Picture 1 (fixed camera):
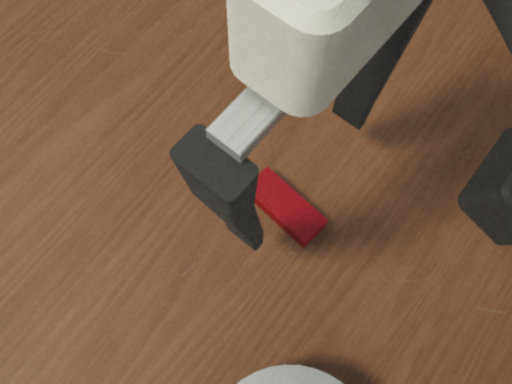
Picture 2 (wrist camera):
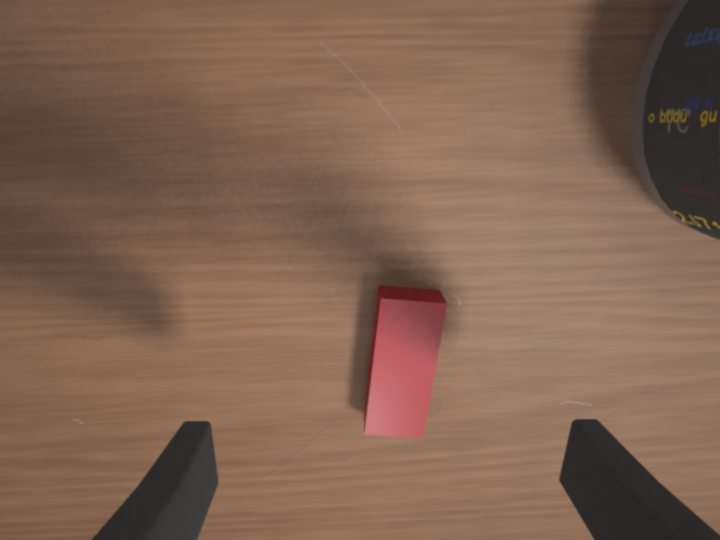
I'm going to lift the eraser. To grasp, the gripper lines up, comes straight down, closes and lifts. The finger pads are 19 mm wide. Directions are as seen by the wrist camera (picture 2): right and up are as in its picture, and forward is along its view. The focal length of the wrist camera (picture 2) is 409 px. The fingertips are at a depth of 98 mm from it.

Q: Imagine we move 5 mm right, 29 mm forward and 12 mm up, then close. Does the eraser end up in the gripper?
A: No.

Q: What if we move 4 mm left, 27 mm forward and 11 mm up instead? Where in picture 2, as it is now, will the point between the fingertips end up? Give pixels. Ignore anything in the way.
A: (372, 376)

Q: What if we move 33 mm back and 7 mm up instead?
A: (407, 499)
